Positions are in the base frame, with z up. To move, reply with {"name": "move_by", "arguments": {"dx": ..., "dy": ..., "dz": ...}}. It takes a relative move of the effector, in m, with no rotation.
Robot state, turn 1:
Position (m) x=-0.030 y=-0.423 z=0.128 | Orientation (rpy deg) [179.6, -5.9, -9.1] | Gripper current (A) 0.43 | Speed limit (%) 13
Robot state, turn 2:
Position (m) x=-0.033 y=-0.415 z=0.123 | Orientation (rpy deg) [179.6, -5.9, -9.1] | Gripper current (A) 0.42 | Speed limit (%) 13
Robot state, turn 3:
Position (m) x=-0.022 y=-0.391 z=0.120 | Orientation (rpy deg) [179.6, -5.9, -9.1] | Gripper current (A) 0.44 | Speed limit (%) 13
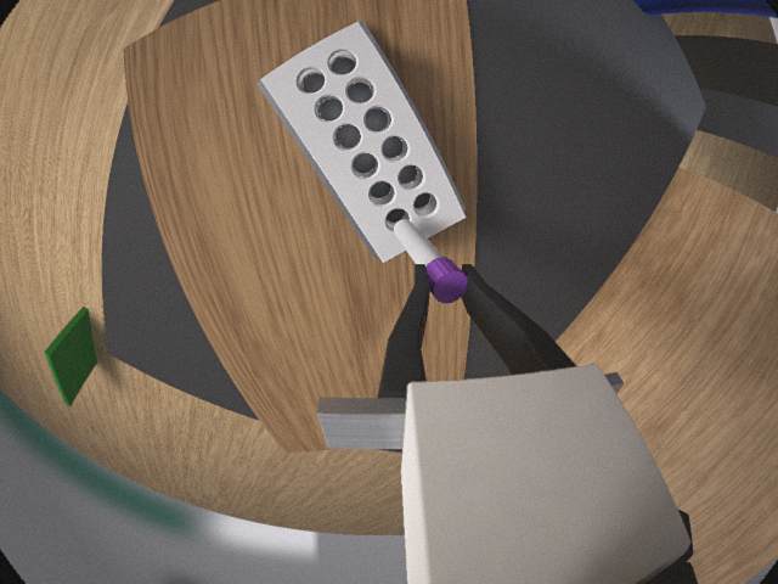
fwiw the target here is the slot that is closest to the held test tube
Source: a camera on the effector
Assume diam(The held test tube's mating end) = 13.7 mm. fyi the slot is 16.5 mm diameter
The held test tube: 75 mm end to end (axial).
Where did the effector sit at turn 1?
x=-0.030 y=-0.423 z=0.128

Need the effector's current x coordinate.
-0.022 m
